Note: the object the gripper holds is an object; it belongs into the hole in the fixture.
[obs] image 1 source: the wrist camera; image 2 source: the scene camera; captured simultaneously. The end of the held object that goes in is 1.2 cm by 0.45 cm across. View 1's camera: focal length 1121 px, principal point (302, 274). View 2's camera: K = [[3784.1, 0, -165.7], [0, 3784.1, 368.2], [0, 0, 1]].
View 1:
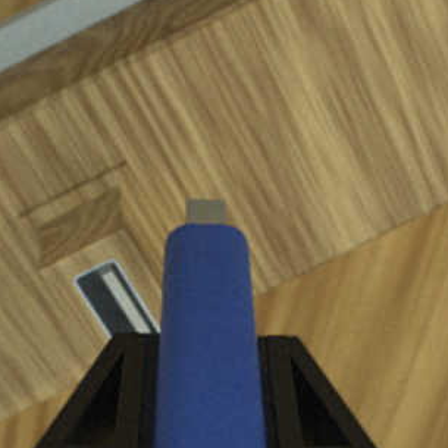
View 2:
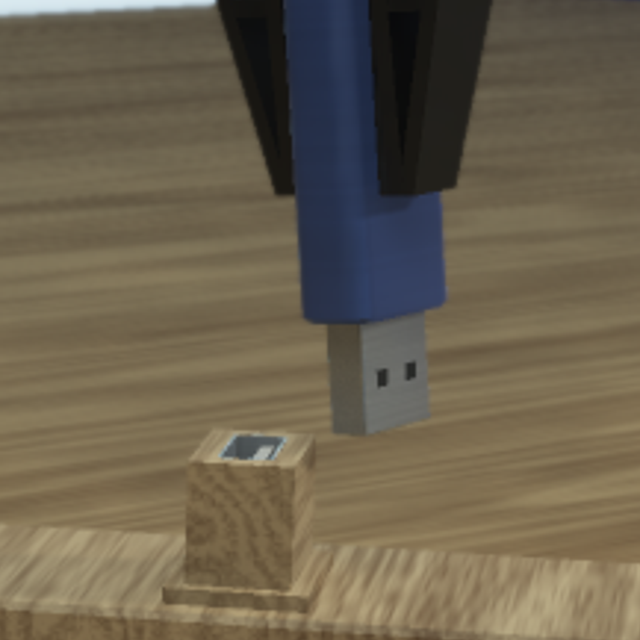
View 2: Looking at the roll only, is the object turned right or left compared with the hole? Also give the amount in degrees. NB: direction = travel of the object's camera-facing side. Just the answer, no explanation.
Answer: 28 deg left
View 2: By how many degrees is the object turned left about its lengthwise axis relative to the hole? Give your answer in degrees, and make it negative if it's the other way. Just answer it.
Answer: 28
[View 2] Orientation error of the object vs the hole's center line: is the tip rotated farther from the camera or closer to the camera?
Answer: Closer
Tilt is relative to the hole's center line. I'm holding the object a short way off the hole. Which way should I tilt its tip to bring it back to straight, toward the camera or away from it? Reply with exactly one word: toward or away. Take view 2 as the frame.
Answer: away
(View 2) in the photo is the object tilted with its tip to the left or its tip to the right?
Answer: right
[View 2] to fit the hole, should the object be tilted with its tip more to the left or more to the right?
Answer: left
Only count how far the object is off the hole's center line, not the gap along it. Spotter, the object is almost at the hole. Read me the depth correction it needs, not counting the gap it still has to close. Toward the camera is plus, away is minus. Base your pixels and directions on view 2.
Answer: +2 mm
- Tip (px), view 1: (204, 245)
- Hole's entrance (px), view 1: (120, 310)
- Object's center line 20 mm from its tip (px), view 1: (205, 336)
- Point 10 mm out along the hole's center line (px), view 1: (123, 354)
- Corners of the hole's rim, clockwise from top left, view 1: (74, 279), (113, 260), (163, 340), (126, 359)
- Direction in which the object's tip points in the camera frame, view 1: [-0.08, -0.47, 0.88]
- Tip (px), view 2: (381, 427)
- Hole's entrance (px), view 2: (253, 447)
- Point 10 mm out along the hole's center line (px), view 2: (256, 353)
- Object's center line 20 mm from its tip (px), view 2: (371, 238)
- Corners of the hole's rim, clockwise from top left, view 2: (237, 435), (285, 438), (269, 460), (220, 457)
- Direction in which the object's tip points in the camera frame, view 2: [0.07, 0.99, 0.13]
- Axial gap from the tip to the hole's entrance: 2 mm
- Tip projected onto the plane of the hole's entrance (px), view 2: (380, 447)
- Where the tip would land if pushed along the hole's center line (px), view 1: (202, 237)
